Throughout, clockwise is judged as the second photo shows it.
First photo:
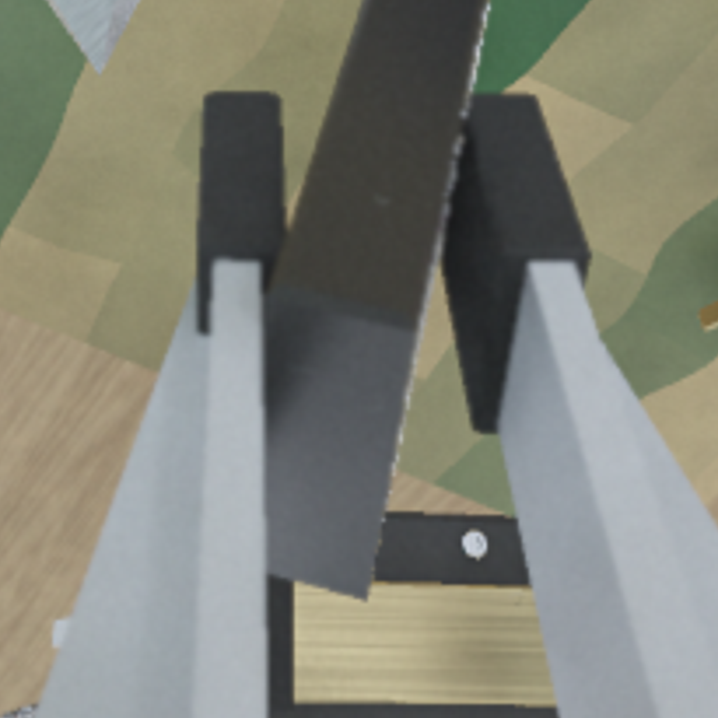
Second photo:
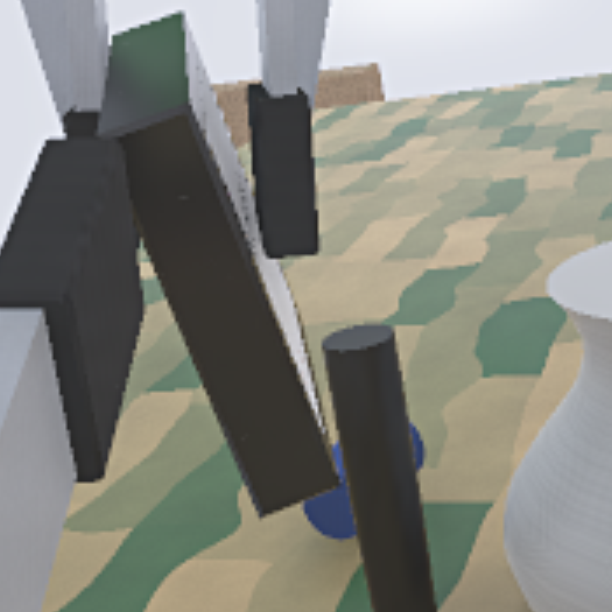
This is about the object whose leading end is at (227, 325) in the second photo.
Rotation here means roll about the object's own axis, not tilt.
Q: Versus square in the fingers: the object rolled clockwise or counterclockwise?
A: counterclockwise
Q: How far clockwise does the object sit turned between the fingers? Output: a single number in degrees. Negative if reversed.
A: -16
